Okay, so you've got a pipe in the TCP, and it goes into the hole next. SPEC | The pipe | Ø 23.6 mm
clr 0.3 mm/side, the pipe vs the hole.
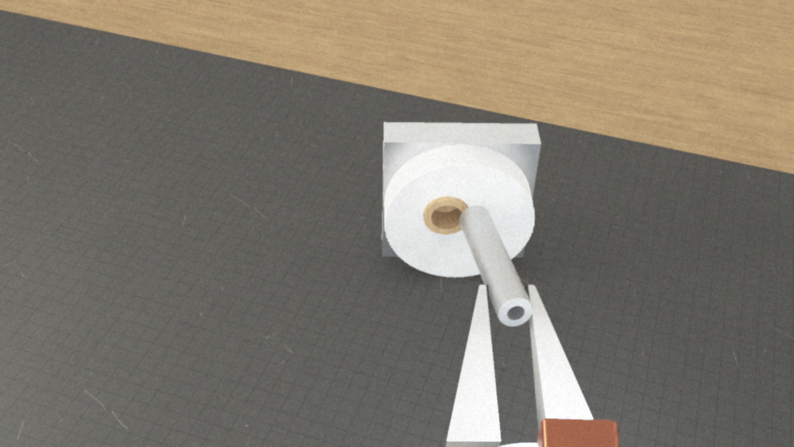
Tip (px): (474, 218)
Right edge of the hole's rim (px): (462, 215)

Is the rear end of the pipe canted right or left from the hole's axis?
Right

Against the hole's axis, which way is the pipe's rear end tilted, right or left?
Right

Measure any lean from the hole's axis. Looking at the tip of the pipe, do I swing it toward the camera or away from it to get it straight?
Toward

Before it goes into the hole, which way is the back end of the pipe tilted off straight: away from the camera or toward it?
The back end is tilted 7° toward the camera.
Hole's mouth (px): (446, 217)
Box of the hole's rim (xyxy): [431, 205, 462, 229]
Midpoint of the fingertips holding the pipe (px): (506, 286)
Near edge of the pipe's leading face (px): (473, 206)
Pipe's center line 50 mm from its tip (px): (491, 257)
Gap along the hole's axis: 5.2 mm
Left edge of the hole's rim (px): (431, 219)
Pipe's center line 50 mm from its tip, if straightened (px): (480, 265)
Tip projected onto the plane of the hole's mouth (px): (474, 214)

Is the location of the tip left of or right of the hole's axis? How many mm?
Right, 20.6 mm
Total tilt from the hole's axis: 12°
